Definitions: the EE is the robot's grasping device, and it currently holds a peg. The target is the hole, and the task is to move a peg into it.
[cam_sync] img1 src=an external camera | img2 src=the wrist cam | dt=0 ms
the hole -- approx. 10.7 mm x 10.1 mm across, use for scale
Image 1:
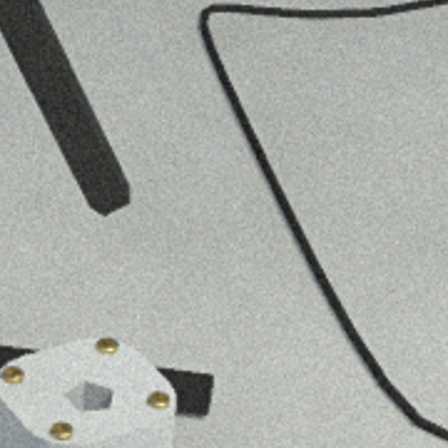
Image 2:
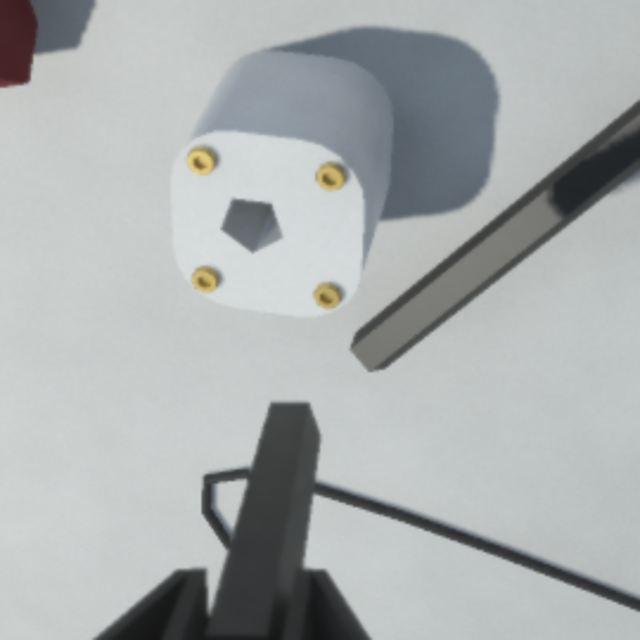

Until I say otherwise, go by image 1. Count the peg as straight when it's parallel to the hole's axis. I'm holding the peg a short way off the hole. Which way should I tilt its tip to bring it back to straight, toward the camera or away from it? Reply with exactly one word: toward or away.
toward
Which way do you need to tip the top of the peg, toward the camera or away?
away
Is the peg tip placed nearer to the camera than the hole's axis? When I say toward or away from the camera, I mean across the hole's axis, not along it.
no
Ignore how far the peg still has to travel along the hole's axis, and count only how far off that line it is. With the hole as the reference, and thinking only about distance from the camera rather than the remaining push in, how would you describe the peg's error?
Further from the camera than the target
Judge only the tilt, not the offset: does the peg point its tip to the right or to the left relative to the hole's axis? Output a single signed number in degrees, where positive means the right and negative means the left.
24
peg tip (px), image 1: (111, 200)
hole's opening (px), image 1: (89, 397)
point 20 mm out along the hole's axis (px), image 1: (94, 318)
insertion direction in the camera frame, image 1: [0.02, 0.76, 0.65]
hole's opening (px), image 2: (251, 224)
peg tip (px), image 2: (290, 426)
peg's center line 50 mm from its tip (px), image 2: (265, 543)
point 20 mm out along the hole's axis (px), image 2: (222, 291)
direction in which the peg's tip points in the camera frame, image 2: [0.00, -0.27, 0.96]
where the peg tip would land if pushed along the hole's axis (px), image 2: (335, 292)
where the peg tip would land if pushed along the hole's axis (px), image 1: (102, 345)
